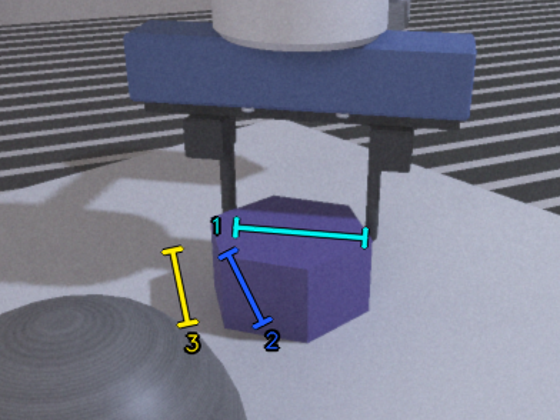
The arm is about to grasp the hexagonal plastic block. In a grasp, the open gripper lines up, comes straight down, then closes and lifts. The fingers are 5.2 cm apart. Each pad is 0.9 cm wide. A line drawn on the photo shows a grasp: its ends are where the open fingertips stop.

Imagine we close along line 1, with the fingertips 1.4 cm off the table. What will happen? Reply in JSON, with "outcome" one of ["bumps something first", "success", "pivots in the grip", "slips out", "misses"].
{"outcome": "slips out"}
